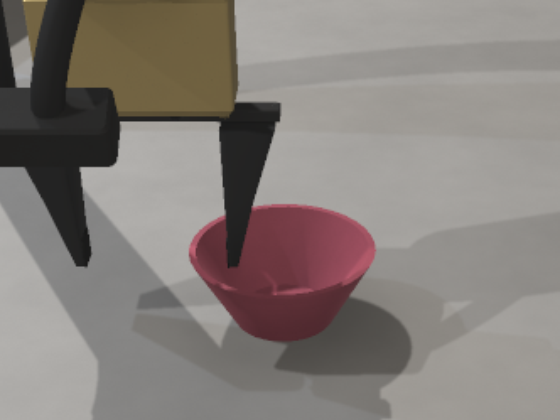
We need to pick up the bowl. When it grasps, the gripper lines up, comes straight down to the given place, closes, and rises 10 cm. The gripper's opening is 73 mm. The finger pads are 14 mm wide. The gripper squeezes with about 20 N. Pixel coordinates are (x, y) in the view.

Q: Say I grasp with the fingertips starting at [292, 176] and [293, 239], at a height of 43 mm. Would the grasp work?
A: No
